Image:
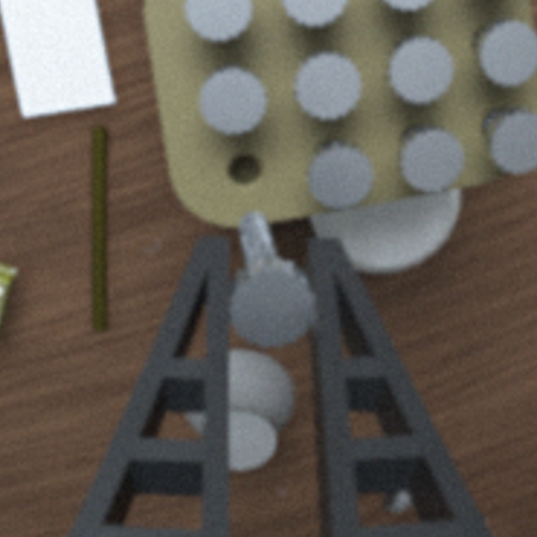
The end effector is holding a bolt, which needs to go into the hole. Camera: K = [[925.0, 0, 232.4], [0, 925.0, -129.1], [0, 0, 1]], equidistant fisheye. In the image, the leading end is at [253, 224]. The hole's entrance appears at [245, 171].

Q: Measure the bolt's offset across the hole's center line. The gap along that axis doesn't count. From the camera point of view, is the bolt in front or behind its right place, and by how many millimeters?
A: Behind, 4 mm

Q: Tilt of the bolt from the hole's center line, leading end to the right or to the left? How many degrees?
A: 2° left

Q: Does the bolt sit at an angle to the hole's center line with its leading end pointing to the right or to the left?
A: Left

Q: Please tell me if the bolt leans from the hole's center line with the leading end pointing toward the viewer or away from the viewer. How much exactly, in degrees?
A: 0°

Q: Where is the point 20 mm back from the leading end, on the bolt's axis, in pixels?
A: [262, 264]

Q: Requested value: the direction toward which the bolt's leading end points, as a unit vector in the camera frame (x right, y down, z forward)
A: [-0.05, 0.06, 1.00]

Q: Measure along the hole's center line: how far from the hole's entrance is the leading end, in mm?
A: 21 mm

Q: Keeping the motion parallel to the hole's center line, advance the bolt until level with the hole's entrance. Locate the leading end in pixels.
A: [250, 190]

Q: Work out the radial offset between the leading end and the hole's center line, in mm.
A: 4
